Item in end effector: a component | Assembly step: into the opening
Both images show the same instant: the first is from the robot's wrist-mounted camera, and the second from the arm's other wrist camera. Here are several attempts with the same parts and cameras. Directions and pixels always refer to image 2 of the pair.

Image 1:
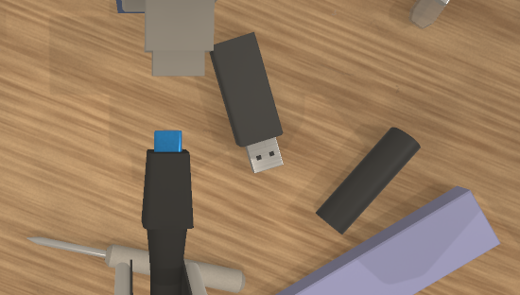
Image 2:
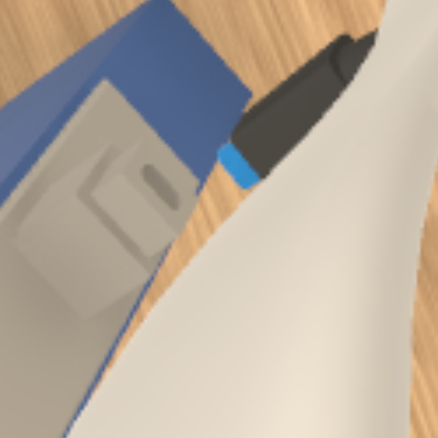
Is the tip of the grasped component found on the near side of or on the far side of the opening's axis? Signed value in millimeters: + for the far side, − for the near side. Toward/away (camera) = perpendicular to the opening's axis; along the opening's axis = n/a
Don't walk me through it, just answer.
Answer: -3.2

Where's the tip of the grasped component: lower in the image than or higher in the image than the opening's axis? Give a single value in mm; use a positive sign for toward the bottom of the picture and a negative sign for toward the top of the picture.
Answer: 4.0

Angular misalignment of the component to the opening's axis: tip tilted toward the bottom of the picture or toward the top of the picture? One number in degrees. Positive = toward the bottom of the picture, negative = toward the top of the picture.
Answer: 0

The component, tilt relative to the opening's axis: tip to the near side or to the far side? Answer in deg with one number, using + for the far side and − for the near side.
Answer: -1

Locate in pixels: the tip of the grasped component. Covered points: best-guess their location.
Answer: [232, 170]

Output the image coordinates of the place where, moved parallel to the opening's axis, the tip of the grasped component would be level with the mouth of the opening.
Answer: [161, 218]

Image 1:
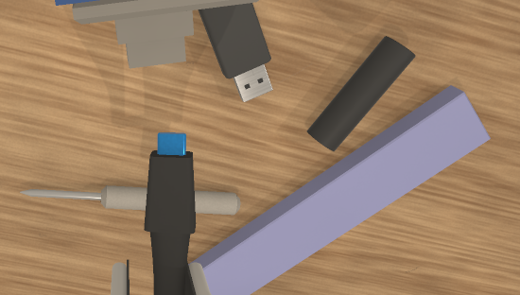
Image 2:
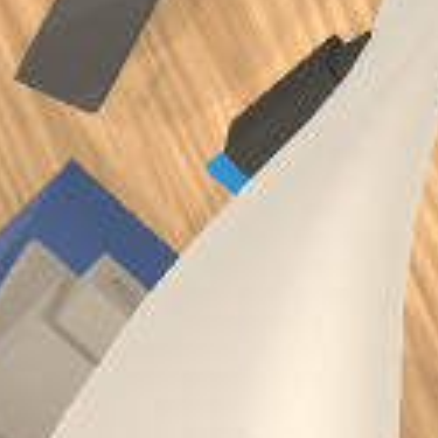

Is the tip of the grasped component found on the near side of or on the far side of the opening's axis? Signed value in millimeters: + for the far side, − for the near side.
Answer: 0.2

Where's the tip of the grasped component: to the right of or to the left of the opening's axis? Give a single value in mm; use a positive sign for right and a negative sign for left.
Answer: -2.5

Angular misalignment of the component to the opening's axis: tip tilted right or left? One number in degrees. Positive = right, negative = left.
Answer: -9

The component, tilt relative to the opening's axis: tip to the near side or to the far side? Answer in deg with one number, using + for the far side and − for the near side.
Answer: 10

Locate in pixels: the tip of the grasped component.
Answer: [223, 179]

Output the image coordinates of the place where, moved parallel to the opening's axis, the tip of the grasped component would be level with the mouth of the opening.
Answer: [121, 285]
